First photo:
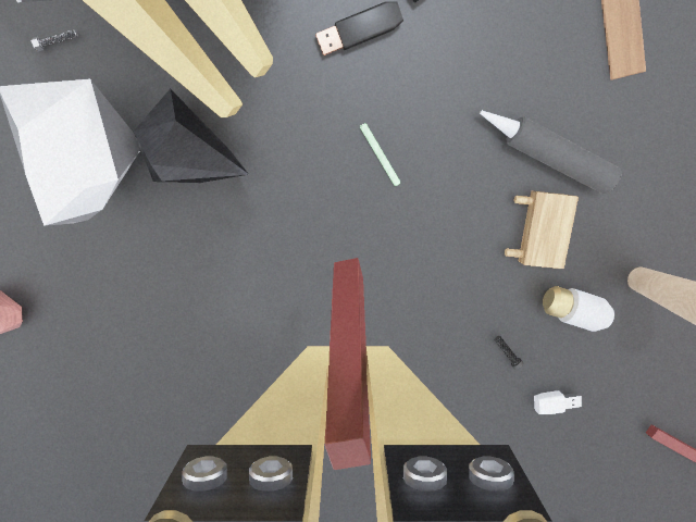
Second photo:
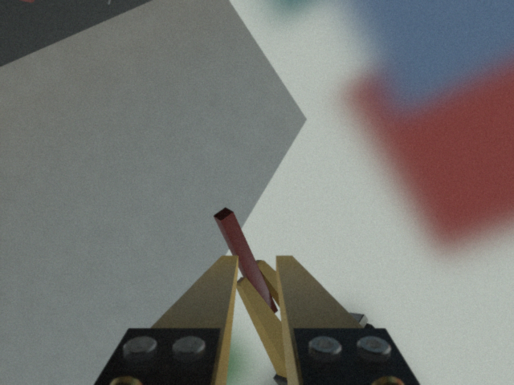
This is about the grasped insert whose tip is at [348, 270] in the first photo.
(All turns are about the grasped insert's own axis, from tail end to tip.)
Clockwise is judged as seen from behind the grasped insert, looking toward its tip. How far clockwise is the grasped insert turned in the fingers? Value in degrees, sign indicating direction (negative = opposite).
-13
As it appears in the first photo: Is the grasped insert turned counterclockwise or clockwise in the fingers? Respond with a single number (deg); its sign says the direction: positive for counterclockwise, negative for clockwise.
13
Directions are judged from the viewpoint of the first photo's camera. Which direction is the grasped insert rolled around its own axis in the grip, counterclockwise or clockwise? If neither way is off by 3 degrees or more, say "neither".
counterclockwise
